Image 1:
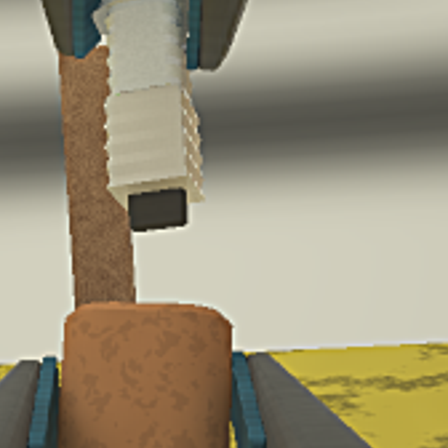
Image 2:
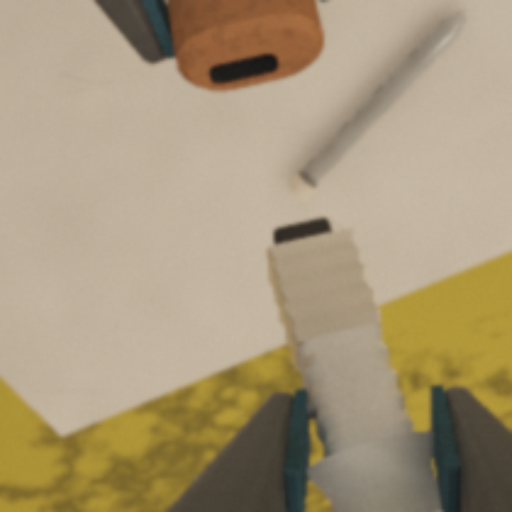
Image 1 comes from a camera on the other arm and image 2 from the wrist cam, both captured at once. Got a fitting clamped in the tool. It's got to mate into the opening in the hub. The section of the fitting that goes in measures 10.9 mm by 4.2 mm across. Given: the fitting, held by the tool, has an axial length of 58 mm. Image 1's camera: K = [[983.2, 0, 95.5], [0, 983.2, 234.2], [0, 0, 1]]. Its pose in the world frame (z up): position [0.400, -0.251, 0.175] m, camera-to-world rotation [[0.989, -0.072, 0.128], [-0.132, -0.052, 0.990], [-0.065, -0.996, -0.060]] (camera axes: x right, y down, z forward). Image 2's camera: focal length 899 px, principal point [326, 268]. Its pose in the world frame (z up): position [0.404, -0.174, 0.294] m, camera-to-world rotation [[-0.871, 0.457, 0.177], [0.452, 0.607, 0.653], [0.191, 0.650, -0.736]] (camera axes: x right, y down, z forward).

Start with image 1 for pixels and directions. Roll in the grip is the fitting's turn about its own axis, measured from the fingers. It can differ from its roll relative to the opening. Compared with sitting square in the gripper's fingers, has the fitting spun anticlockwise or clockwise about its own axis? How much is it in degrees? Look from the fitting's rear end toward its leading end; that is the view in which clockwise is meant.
Clockwise, 6 degrees
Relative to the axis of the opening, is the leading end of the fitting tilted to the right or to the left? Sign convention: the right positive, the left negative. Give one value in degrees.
5
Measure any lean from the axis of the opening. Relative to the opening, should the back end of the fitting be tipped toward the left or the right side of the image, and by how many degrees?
Toward the right side, 5 degrees
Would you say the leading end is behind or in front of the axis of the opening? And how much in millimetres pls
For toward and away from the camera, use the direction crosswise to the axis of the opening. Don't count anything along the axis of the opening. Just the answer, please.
Behind, 21 mm
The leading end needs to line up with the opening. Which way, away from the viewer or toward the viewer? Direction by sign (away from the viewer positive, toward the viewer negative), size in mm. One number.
-21
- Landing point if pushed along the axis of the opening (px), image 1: [153, 344]
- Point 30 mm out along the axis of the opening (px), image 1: [168, 143]
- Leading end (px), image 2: [300, 227]
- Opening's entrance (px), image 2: [243, 69]
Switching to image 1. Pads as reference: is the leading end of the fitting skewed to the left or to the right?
Right
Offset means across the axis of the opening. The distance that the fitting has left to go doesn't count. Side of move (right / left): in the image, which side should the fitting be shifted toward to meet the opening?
Right
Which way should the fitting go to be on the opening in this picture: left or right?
right
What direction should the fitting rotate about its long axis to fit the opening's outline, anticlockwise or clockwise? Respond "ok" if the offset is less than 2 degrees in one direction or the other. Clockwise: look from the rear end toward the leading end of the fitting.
Anticlockwise
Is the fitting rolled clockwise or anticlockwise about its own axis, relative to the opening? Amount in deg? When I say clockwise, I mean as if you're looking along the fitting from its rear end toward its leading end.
Clockwise, 9 degrees
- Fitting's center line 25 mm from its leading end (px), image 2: [338, 347]
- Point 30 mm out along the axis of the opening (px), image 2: [271, 216]
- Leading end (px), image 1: [158, 226]
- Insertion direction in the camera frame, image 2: [-0.19, -0.89, 0.42]
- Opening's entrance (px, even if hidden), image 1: [161, 316]
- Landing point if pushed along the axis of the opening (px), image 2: [279, 128]
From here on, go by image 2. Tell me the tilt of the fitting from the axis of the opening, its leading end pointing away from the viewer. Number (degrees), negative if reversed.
1
